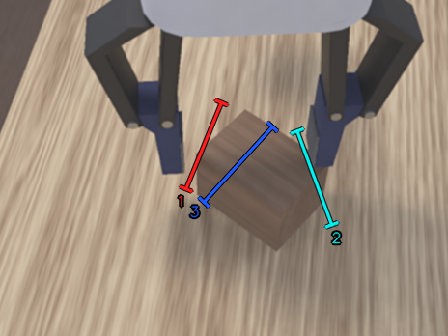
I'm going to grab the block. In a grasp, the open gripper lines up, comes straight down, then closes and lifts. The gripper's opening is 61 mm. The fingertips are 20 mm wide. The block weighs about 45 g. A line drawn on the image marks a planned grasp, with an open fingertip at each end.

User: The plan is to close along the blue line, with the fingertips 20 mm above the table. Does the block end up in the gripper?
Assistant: Yes
